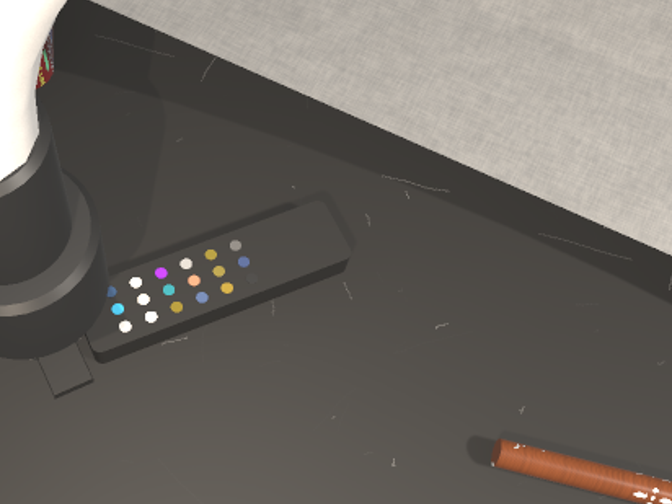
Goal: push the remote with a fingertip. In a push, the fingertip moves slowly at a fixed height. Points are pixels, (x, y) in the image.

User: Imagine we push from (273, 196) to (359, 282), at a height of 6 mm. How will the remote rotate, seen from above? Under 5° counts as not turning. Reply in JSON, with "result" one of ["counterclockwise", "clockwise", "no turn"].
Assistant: {"result": "clockwise"}
